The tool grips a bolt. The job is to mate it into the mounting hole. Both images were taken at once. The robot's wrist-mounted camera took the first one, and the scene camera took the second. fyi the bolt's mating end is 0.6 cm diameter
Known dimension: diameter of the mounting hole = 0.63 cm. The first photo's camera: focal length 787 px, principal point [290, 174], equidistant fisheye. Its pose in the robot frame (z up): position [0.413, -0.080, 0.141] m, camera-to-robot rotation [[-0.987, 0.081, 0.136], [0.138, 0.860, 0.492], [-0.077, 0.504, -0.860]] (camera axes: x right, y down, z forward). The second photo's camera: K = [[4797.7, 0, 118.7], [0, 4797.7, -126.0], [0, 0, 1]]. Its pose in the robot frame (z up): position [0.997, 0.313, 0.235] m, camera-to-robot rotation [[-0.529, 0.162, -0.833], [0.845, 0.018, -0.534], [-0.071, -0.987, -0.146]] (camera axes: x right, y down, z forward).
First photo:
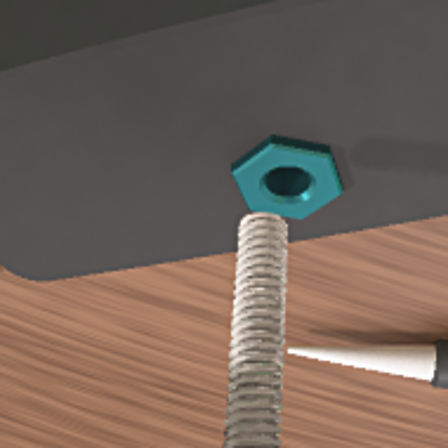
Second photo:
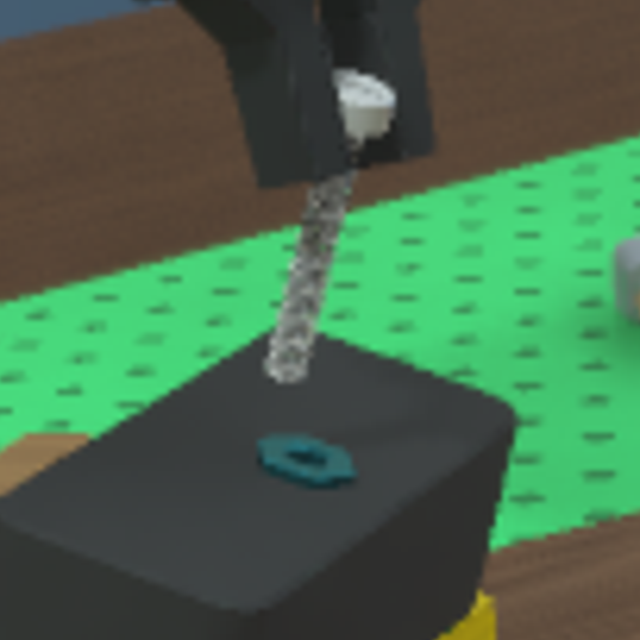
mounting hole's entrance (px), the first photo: [287, 185]
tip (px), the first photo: [263, 225]
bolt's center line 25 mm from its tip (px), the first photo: [253, 420]
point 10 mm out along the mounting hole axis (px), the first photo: [287, 244]
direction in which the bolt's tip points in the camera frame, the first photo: [0.02, -0.76, 0.65]
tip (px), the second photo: [284, 373]
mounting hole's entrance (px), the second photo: [307, 455]
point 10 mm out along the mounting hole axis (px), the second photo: [322, 390]
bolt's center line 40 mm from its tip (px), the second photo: [348, 116]
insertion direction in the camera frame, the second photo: [-0.20, 0.94, 0.27]
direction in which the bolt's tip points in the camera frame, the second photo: [-0.21, 0.93, 0.31]
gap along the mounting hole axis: 11.1 mm
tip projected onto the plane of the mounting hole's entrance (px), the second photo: [268, 444]
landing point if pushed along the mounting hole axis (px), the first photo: [265, 159]
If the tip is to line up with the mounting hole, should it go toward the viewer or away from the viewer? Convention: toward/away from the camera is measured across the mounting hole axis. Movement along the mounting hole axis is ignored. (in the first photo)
away
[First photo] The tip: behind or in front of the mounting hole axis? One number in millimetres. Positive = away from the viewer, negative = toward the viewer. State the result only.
-4.9
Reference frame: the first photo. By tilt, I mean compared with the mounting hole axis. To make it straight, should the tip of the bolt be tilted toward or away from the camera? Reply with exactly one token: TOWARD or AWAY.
AWAY
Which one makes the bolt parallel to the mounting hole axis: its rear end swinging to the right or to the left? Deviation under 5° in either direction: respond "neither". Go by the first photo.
neither
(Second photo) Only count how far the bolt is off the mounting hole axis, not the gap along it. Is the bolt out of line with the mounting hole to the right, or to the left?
left
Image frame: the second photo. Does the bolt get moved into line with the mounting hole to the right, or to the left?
right
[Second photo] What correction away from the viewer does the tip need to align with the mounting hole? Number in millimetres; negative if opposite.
-0.5
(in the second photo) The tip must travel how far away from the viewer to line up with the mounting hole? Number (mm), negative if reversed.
-0.5
